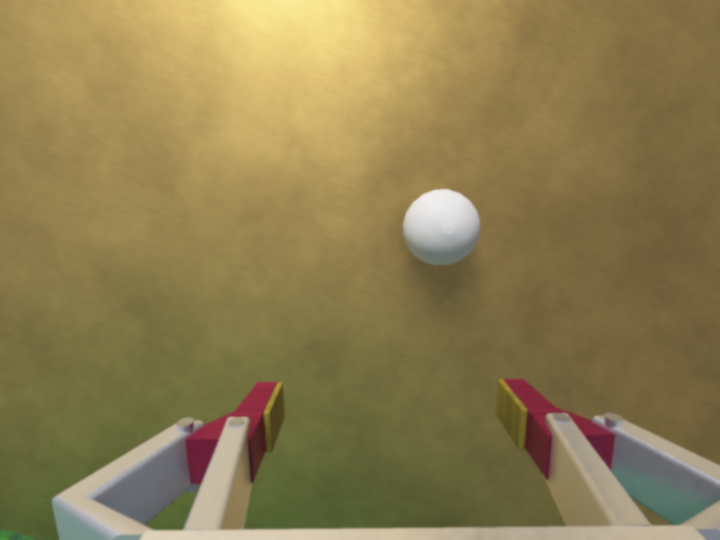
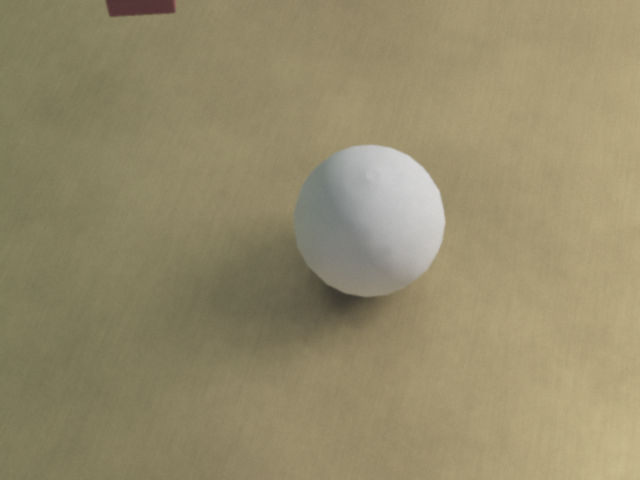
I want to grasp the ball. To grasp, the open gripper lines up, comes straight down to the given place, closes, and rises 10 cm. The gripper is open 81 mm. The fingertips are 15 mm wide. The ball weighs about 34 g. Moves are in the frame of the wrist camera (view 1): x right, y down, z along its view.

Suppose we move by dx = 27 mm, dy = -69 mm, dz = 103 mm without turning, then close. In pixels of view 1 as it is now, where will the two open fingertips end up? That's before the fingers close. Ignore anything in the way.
[356, 241] and [476, 239]

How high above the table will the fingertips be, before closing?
12 mm

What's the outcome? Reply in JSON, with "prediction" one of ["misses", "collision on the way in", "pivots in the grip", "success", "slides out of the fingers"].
{"prediction": "success"}
